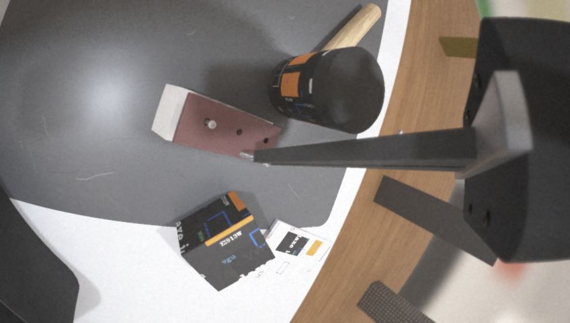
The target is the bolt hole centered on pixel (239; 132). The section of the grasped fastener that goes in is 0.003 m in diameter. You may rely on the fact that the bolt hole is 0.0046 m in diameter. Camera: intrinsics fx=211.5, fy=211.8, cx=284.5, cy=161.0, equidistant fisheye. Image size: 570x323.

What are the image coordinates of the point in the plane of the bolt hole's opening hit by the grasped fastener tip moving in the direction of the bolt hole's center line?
[235, 150]
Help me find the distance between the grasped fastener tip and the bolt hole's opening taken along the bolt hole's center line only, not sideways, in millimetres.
7.8 mm
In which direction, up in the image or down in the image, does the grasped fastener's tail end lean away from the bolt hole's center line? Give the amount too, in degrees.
up, 9 deg
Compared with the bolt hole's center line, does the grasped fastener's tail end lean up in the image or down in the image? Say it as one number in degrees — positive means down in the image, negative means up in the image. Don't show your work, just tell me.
-9
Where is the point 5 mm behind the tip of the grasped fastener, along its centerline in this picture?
[247, 156]
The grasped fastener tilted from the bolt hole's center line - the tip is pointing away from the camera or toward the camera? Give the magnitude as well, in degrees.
toward, 14 deg
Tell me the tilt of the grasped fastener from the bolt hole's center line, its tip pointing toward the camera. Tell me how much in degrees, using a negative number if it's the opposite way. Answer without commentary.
14
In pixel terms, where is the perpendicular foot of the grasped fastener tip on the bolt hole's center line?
[246, 135]
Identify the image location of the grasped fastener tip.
[241, 154]
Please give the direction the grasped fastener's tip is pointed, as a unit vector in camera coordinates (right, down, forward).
[-0.86, -0.27, 0.43]
